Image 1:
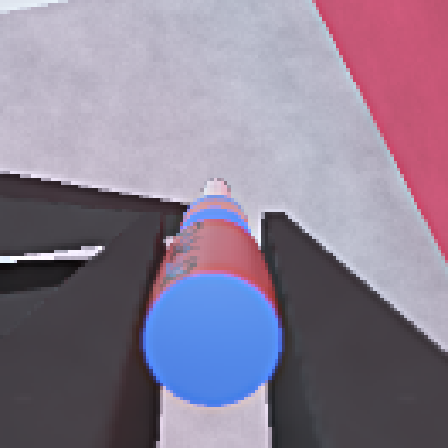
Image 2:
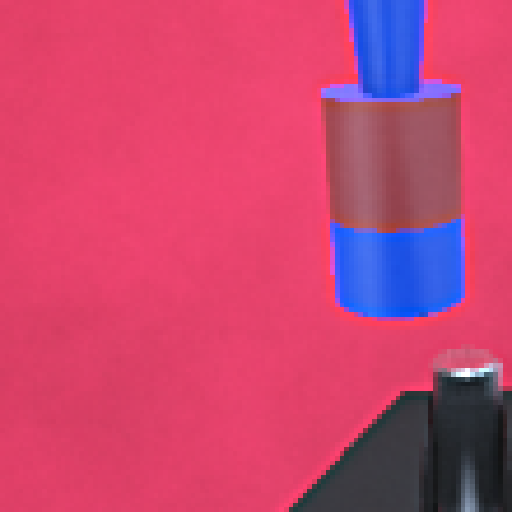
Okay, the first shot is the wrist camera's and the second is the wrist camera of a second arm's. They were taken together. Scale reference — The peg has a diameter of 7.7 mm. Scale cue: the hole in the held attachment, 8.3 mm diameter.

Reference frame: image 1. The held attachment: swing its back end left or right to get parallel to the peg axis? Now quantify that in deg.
0°
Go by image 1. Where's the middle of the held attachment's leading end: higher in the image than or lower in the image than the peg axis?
higher
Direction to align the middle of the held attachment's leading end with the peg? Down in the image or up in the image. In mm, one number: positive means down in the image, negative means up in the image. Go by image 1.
7
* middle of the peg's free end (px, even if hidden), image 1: (218, 251)
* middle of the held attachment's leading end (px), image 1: (215, 226)
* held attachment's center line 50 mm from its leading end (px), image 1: (213, 280)
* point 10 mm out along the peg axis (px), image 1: (218, 260)
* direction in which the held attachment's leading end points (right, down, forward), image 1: [0.02, -0.10, 0.99]
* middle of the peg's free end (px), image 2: (464, 358)
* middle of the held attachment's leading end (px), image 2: (400, 297)
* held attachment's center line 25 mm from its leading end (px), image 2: (388, 54)
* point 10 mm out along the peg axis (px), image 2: (462, 272)
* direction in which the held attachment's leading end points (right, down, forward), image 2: [0.02, 0.92, 0.40]
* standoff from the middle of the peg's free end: 7 mm
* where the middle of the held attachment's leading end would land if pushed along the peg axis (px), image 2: (404, 360)
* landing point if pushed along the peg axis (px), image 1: (215, 221)
